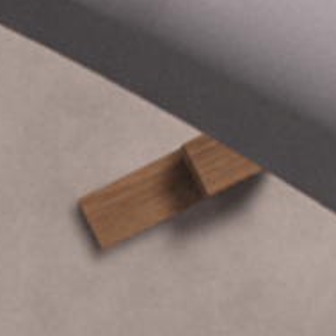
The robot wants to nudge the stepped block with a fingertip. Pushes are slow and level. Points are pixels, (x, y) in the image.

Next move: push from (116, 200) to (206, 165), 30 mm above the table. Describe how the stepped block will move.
It slides along with almost no turn.

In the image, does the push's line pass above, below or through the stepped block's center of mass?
Through it

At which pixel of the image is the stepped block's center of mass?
(207, 165)

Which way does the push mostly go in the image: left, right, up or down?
right
